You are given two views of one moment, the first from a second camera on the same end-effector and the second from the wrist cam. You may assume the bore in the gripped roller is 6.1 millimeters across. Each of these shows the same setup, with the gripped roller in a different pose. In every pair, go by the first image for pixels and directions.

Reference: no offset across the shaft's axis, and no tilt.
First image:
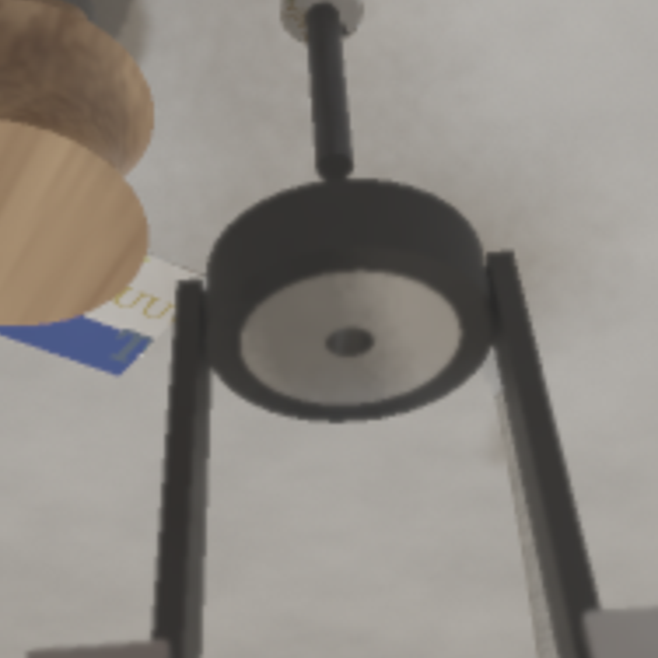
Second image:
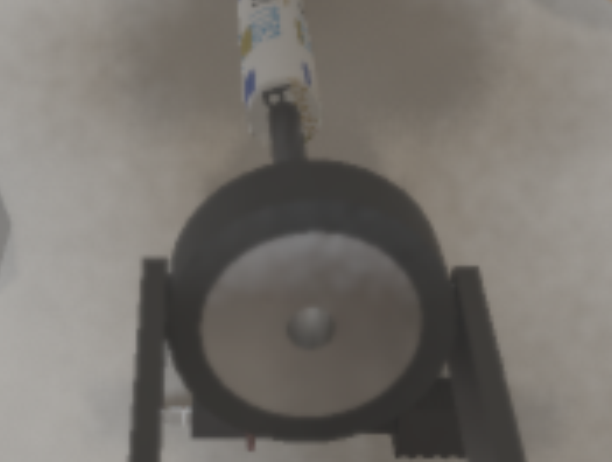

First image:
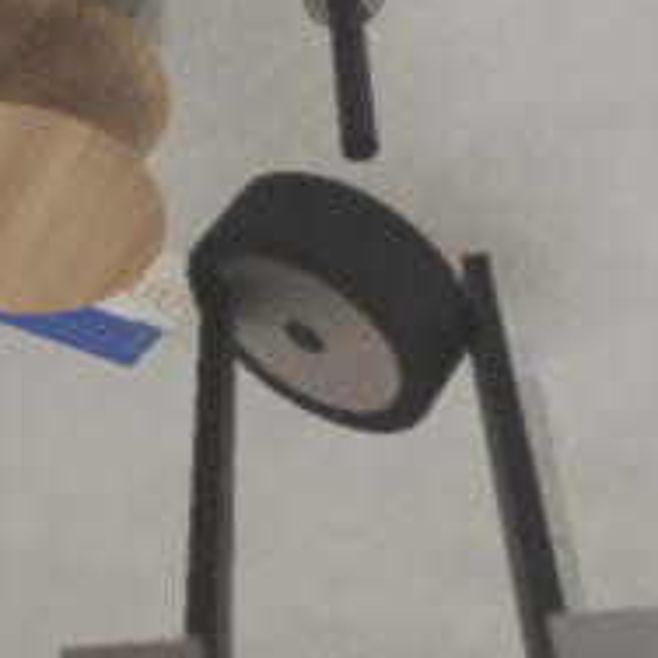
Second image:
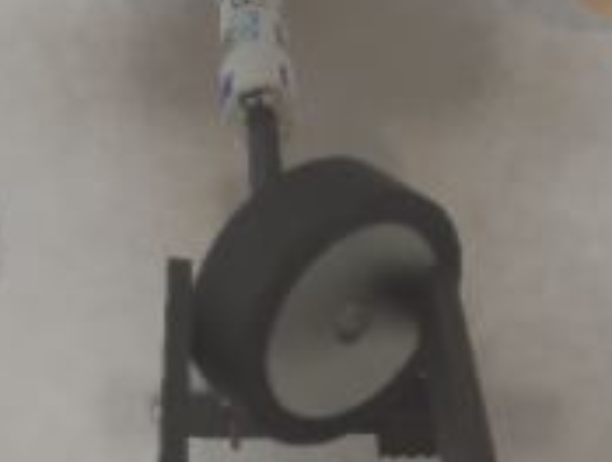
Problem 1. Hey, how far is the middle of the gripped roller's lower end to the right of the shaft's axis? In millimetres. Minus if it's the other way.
-3
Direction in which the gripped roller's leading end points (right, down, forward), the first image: [0.54, -0.69, 0.48]

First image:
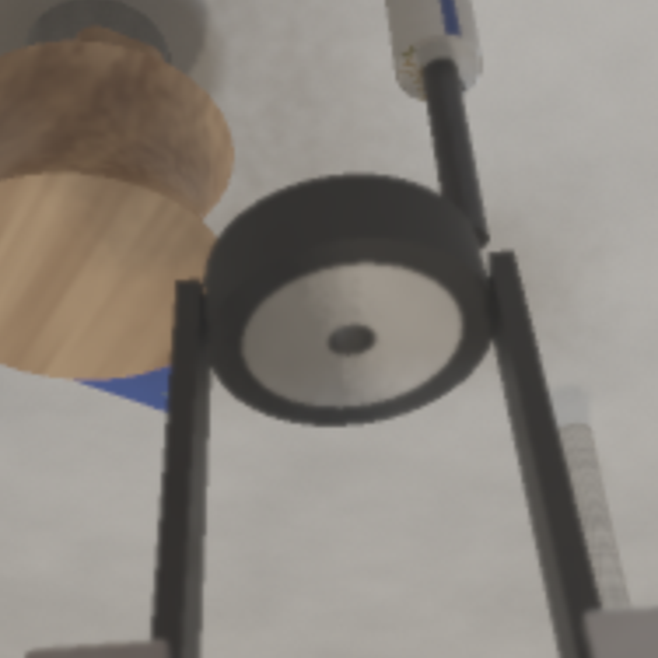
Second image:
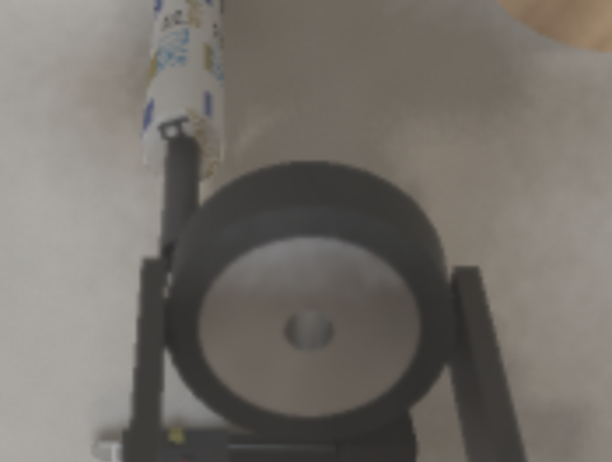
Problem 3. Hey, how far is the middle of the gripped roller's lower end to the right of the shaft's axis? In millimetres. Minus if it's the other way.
-17
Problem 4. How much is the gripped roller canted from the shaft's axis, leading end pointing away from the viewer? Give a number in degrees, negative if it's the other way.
2.4
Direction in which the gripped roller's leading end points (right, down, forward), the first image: [-0.07, -0.74, 0.67]

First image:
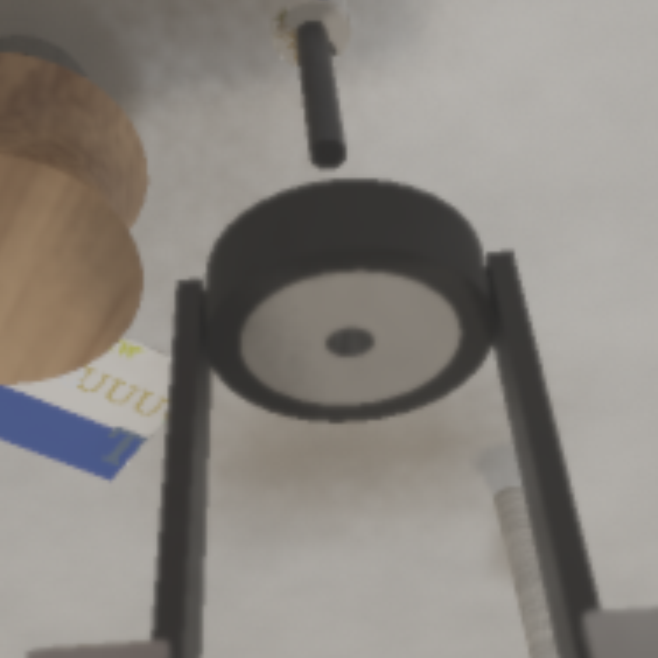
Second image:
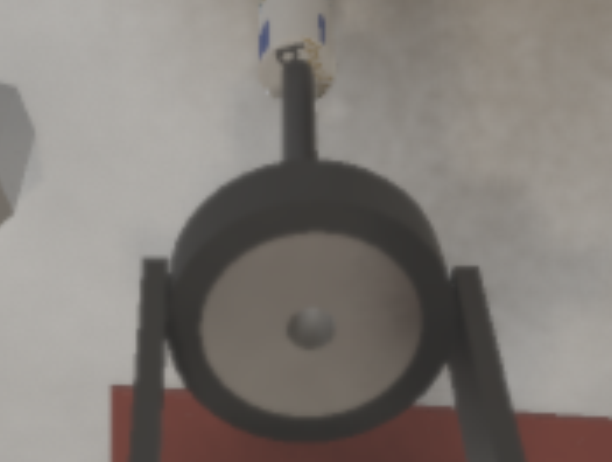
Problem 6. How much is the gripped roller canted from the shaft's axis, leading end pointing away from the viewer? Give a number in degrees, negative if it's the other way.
-8.7
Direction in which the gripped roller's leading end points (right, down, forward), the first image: [-0.02, -0.77, 0.64]
